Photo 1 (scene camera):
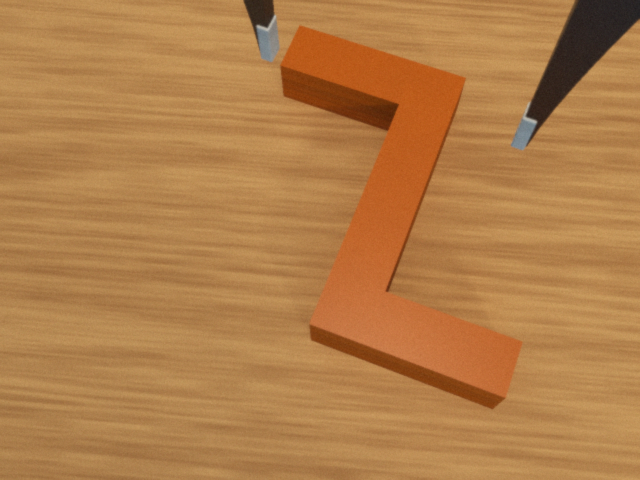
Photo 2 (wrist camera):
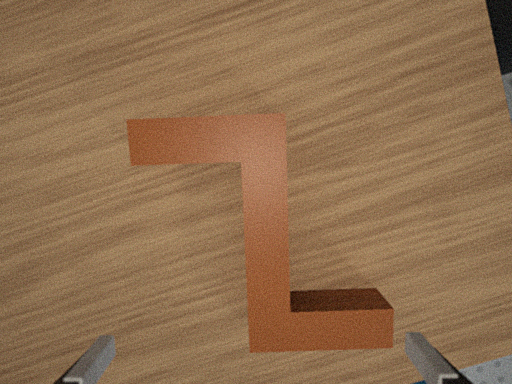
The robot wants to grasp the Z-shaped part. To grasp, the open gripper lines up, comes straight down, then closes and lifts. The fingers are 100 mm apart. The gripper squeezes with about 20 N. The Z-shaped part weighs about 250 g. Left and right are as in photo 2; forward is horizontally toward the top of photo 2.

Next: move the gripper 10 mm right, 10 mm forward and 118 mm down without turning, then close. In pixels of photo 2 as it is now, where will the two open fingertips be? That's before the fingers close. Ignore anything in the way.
[201, 228] and [342, 226]

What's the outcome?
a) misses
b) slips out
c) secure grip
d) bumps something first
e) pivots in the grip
c

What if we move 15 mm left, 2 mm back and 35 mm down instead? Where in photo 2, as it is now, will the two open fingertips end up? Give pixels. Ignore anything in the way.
[116, 301] and [335, 299]

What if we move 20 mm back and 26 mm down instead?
[144, 349] and [373, 347]

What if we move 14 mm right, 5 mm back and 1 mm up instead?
[154, 358] and [444, 355]
